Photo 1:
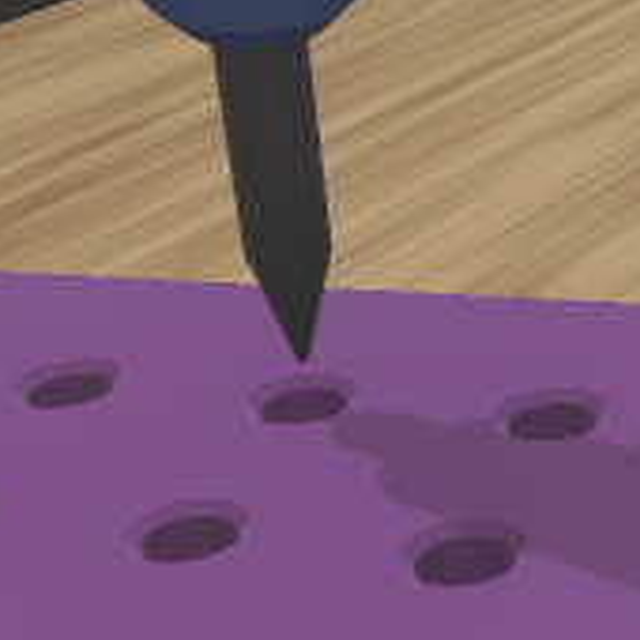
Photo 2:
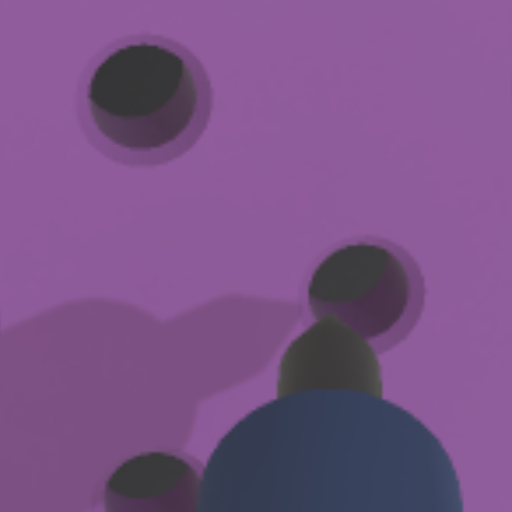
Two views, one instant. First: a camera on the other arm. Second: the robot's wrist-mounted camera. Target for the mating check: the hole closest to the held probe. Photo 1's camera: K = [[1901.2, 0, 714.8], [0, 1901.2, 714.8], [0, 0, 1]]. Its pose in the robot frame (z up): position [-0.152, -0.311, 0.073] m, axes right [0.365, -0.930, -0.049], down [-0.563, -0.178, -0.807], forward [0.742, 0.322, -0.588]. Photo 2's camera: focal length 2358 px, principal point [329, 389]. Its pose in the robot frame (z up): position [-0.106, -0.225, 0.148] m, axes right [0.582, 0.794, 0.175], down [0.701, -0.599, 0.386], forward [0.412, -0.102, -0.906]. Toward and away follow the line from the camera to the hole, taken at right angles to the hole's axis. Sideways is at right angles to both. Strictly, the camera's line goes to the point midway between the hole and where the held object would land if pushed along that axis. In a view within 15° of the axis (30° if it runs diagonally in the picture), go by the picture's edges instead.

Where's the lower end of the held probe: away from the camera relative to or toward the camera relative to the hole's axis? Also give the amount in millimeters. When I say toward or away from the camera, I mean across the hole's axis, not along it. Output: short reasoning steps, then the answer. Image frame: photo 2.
Photo 2: tip at [329, 319], hole at [361, 297]
Photo 1: tip at [302, 359], hole at [302, 397]
Let g be the gap along the axis, d the offset away from photo 2's camera, and s the offset to the right in photo 2
s ≈ -2.4 mm
In photo 2 it looks 0.3 mm out along the axis: 0.4 g + 0.92 d + 0.02 s = 0.3
In photo 1 it looks 2.6 mm out along the axis: 0.9 g + 0.29 d + 0.31 s = 2.6
Solving: g = 4.2 mm, d = -1.4 mm
Answer: Toward, 1.4 mm
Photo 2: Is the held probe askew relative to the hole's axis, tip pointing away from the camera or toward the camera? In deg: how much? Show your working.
Tip at [329, 319]
20 mm back along its center line: [329, 454]
If it were straight, that would be at [395, 455]
The difference has a component of 27.7 px toward the camera
At about 16.81 px/mm, that's 27.7 / 16.81 = 1.6 mm
Its back end leans asin(1.6 / 20) = 5° that way, so its tip points away from the camera
Answer: Away, 5°
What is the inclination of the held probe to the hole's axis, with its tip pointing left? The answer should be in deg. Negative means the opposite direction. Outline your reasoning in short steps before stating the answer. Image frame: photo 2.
Tip at [329, 319]
20 mm back along its center line: [329, 454]
If it were straight, that would be at [395, 455]
The difference has a component of 58.4 px left
At about 18.82 px/mm, that's 58.4 / 18.82 = 3.1 mm
Its back end leans asin(3.1 / 20) = 9° that way, so its tip points right
Answer: -9
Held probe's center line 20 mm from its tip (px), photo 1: [266, 90]
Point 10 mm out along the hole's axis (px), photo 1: [276, 267]
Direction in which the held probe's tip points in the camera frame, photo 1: [-0.04, 0.71, 0.70]
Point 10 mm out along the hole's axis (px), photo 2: [393, 357]
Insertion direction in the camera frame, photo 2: [-0.18, -0.39, 0.91]
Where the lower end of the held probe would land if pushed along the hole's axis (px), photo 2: [317, 295]
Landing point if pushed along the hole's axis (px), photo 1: [313, 412]
